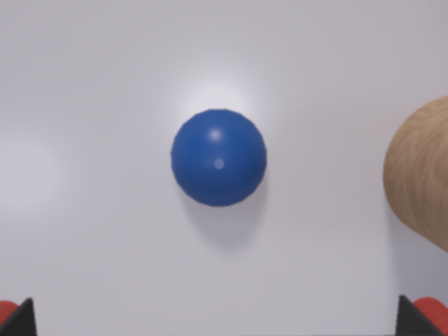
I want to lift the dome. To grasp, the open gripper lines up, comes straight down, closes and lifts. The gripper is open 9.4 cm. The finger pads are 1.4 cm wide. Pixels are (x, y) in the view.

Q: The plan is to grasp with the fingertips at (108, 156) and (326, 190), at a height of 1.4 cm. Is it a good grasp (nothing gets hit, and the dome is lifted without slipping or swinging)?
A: No
